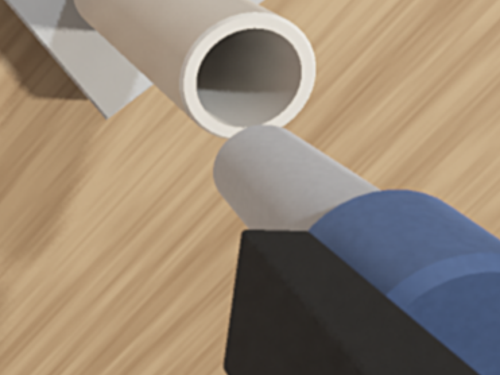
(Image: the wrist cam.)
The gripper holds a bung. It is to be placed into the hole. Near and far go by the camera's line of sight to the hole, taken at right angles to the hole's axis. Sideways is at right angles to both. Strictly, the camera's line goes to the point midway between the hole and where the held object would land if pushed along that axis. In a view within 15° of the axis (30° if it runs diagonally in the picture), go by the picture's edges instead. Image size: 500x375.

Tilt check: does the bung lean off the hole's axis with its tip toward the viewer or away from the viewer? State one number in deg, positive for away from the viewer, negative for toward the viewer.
-0.2

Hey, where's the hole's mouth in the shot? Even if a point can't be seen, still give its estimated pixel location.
(248, 78)

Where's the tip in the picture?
(259, 167)

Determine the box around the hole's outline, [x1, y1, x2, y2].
[195, 28, 301, 127]

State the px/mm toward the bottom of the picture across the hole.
8.3

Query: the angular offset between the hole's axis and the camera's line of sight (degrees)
32.2°

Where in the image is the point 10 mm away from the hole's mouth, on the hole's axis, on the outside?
(290, 108)

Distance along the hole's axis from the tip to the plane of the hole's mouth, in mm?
10.6 mm

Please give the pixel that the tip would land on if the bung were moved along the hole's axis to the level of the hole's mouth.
(218, 130)

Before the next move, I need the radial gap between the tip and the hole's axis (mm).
7.6 mm
